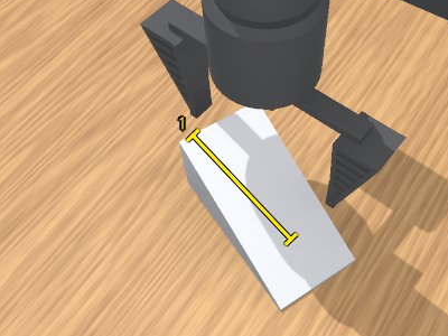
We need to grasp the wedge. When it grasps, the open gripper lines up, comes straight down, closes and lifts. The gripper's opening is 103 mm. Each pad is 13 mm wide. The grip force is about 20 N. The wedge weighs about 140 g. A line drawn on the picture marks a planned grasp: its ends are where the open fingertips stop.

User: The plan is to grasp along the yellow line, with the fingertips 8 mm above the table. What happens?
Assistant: A finger hits the wedge on the way in.
